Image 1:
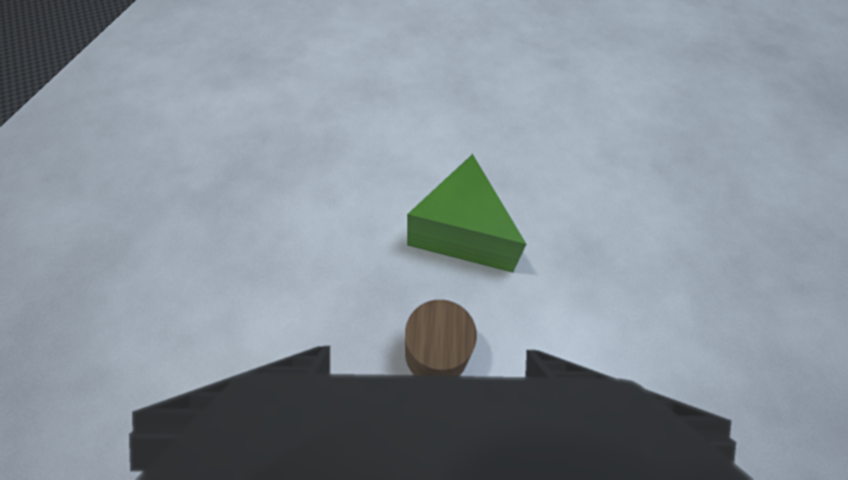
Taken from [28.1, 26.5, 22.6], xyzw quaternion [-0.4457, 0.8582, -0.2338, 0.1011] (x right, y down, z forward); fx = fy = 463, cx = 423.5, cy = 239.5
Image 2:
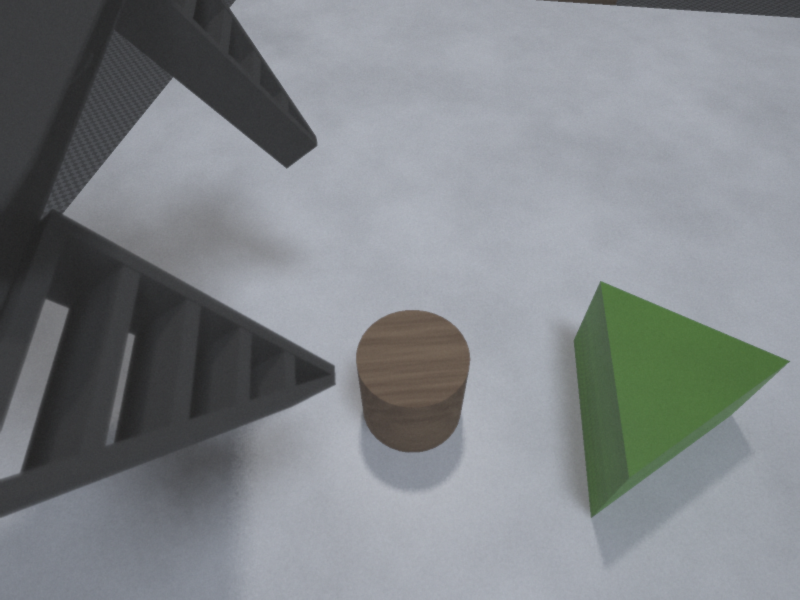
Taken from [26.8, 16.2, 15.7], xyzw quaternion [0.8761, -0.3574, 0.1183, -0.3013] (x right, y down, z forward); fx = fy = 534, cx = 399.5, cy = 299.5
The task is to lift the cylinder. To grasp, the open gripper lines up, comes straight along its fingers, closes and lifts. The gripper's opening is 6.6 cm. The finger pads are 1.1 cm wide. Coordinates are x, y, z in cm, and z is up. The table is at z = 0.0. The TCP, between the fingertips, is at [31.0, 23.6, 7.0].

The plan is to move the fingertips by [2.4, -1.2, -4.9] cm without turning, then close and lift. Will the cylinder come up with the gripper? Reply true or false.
true

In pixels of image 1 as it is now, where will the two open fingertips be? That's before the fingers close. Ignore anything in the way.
[342, 330] and [486, 332]

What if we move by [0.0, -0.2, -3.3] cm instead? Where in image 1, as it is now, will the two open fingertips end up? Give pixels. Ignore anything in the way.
[347, 380] and [510, 383]

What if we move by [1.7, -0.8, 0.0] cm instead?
[325, 310] and [509, 314]
